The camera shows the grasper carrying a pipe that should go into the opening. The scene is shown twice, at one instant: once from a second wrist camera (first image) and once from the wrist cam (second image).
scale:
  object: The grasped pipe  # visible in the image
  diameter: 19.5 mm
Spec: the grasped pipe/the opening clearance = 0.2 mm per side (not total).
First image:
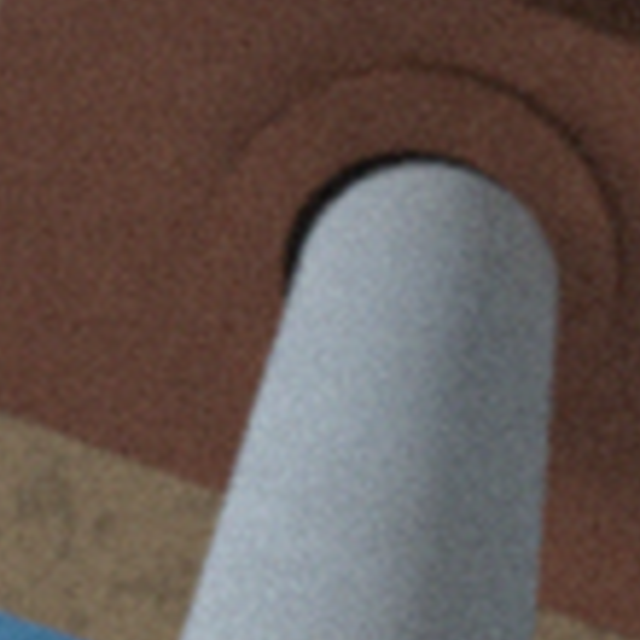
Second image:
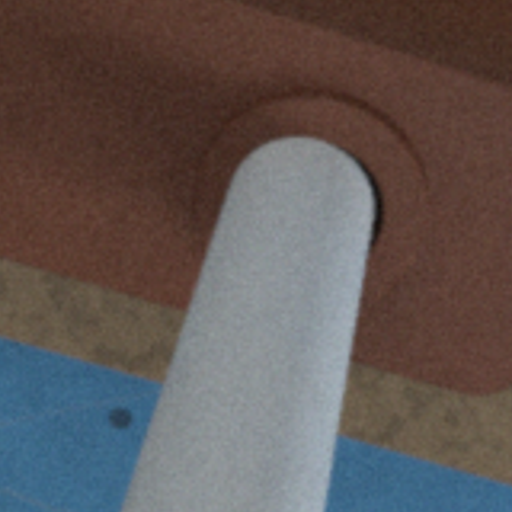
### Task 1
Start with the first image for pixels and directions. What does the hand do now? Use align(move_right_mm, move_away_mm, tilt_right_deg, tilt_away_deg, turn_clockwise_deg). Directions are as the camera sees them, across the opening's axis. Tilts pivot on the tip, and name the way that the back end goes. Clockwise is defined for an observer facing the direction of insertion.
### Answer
align(-1.4, -0.5, -2, 1, 0)
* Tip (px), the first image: [428, 290]
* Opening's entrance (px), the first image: [412, 276]
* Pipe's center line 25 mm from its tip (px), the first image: [409, 388]
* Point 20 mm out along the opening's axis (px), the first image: [386, 355]
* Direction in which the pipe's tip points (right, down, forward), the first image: [-0.02, -0.25, 0.97]
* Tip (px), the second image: [300, 205]
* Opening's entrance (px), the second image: [310, 210]
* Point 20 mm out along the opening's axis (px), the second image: [301, 269]
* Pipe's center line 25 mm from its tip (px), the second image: [281, 283]
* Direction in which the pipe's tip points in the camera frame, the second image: [0.06, -0.43, 0.90]
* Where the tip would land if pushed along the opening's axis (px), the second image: [300, 204]
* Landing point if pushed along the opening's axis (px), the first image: [428, 288]
